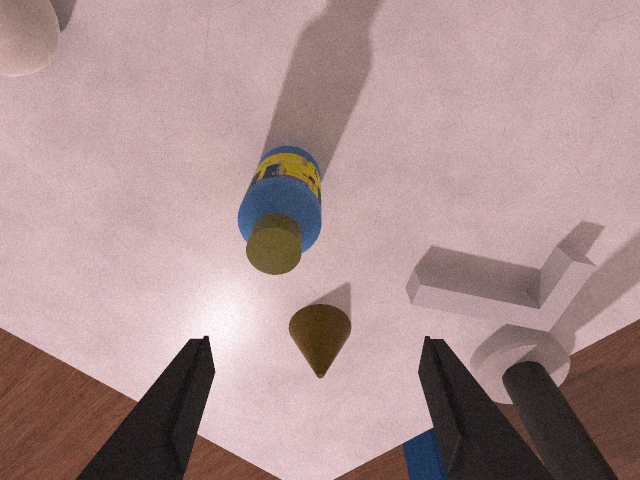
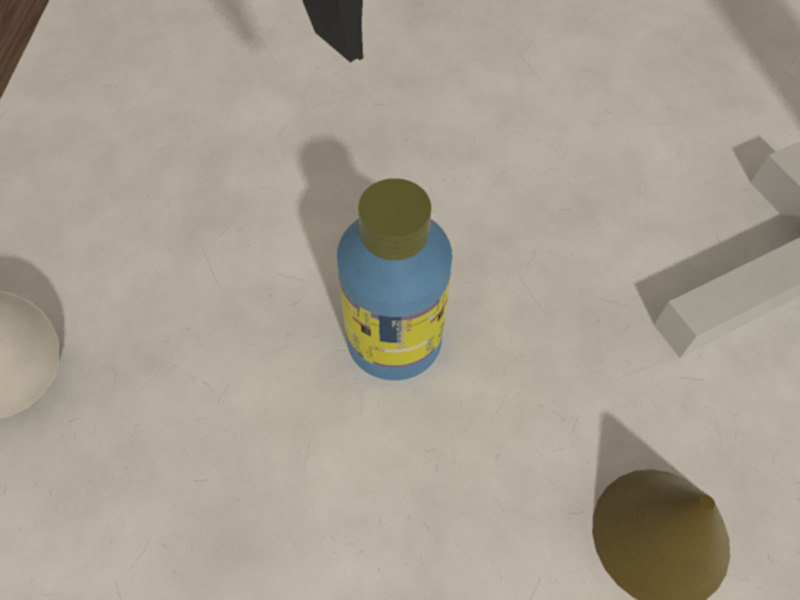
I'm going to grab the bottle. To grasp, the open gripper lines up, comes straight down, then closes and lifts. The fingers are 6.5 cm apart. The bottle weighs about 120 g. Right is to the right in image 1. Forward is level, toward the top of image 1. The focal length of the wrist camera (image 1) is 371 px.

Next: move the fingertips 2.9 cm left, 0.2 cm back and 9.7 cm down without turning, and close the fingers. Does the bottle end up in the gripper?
Yes

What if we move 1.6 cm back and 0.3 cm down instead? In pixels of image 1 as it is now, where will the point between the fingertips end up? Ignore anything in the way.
(317, 382)

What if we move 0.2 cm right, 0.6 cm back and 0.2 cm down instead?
(322, 363)
